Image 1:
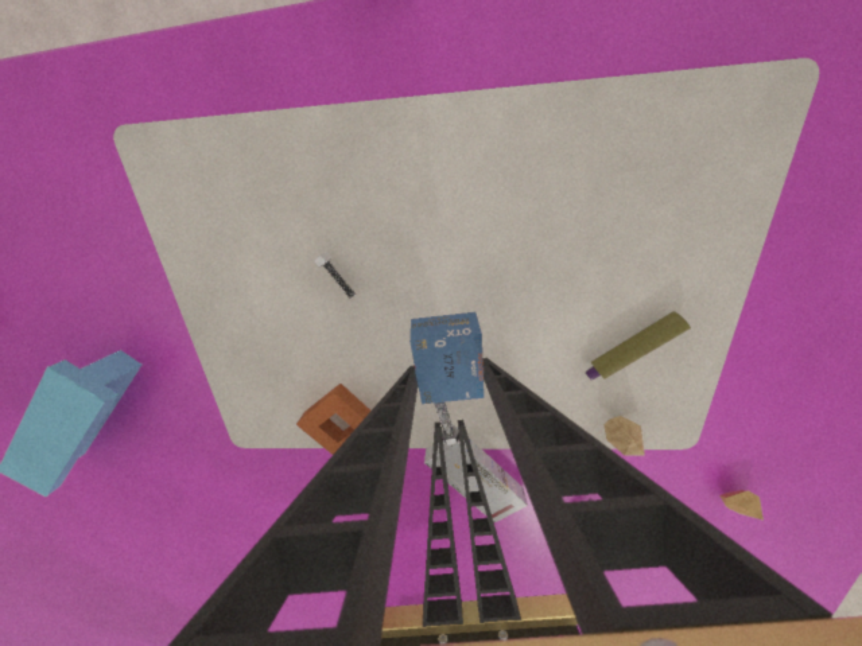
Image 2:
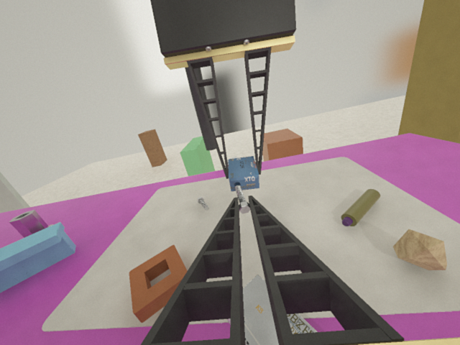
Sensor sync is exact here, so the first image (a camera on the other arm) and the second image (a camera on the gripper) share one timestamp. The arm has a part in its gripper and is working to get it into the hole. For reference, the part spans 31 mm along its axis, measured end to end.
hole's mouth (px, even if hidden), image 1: (437, 394)
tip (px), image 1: (438, 400)
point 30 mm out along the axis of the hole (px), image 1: (442, 432)
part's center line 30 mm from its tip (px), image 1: (451, 436)
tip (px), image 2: (237, 187)
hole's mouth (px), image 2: (237, 184)
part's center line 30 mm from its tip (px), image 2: (245, 209)
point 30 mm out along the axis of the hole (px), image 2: (239, 206)
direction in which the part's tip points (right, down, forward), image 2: [-0.17, -0.54, 0.82]
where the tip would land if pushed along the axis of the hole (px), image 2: (237, 184)
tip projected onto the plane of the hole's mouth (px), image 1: (437, 394)
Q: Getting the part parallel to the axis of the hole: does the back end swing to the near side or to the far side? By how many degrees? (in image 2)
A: far side, 1 deg
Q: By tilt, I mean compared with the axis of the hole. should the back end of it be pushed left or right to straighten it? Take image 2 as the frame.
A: left
